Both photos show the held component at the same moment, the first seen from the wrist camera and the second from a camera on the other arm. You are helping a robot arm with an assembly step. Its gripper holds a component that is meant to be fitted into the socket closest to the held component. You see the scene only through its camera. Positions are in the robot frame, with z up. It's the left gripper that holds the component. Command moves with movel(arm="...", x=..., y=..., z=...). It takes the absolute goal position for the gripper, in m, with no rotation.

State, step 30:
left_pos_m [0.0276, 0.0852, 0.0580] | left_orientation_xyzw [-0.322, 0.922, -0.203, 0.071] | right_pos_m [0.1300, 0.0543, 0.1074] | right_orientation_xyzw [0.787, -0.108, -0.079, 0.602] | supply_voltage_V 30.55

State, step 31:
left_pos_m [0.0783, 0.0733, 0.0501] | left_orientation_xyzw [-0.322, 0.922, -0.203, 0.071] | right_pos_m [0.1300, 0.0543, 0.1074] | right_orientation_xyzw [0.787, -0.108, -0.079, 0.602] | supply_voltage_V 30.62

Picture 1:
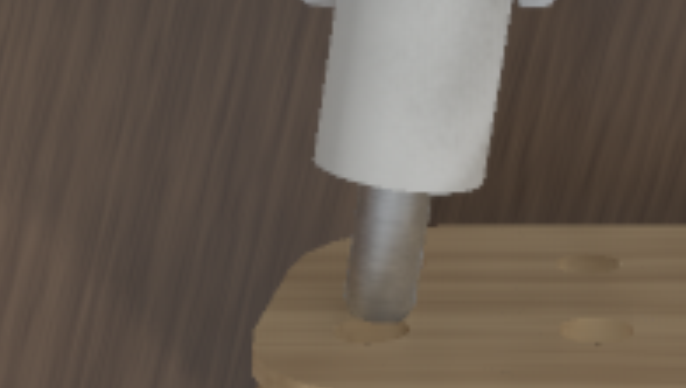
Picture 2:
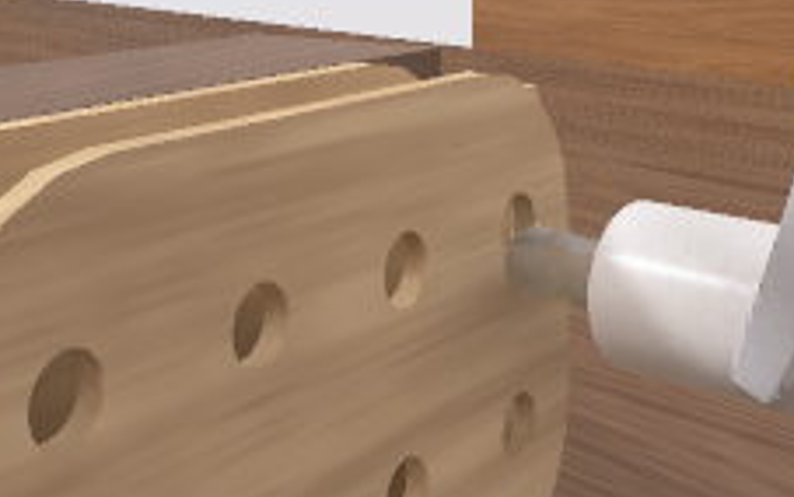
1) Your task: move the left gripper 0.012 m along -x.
movel(arm="left", x=0.0663, y=0.0733, z=0.0501)

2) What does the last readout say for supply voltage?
30.62 V
